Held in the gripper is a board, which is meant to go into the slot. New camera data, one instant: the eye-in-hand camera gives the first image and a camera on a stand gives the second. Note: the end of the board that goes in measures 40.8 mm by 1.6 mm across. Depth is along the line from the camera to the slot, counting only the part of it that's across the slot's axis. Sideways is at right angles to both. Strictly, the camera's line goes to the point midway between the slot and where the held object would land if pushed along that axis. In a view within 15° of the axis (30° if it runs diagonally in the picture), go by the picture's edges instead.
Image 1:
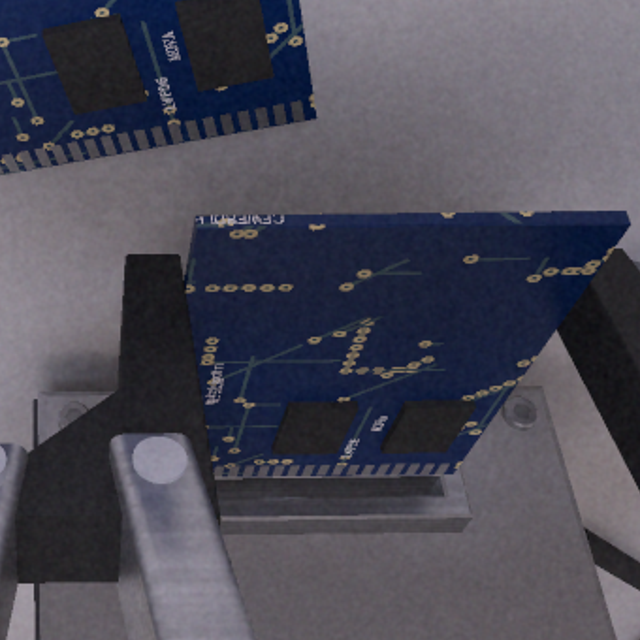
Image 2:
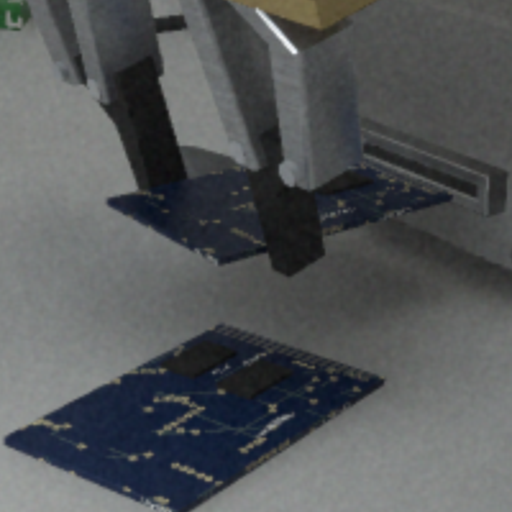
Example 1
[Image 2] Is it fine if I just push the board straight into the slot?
Yes. It's lined up and straight, so slide it straight in.
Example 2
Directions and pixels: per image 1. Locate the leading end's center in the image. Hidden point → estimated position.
(301, 471)
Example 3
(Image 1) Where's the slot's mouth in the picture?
(293, 486)
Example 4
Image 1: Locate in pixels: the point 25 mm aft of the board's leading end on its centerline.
(337, 389)
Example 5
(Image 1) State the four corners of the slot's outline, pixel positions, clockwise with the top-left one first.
(143, 478), (440, 475), (445, 494), (144, 497)
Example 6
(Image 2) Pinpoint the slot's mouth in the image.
(411, 167)
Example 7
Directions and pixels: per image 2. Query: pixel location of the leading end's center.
(390, 171)
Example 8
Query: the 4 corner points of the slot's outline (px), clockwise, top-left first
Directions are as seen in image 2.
(352, 137), (476, 187), (475, 199), (351, 149)
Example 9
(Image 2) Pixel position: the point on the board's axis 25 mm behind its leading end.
(301, 194)
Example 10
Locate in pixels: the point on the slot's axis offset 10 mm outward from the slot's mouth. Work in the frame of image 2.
(377, 176)
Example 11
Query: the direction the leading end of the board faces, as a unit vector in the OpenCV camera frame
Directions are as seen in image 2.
[0.77, -0.19, 0.61]
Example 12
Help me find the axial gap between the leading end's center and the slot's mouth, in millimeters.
6.2
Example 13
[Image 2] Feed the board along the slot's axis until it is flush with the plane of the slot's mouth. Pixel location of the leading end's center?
(411, 166)
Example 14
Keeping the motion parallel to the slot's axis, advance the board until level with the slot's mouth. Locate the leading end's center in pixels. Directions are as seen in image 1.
(293, 488)
